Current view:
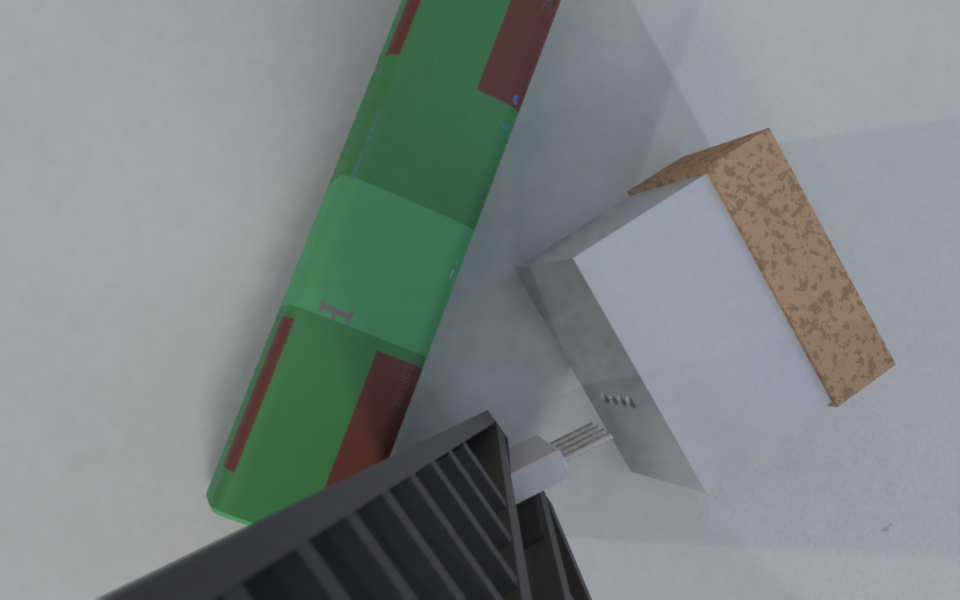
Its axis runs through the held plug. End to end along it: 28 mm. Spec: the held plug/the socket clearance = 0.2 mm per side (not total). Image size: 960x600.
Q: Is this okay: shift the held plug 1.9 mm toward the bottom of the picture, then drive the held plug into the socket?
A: Not yet. That move goes the wrong way. Swing the held plug's rear end 8 deg toward the bottom of the picture and 6 deg nearer to the camera, pivoting on its tip. Shift the held plug 1.9 mm toward the top of the picture. Then push it straight in.
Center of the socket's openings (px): (617, 400)
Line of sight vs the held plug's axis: 79 deg
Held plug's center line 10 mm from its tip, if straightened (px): (536, 475)
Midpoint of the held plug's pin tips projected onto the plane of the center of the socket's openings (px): (625, 413)
